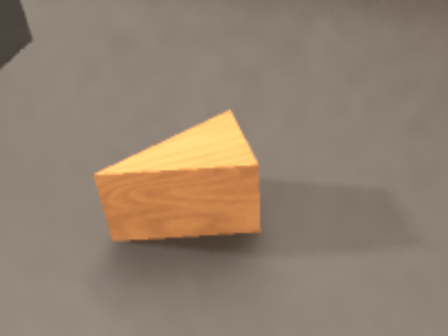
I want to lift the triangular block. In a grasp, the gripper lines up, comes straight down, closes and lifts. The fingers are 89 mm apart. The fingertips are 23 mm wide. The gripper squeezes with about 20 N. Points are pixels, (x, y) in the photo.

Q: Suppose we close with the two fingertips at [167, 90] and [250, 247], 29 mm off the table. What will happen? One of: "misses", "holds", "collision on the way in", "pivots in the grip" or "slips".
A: holds
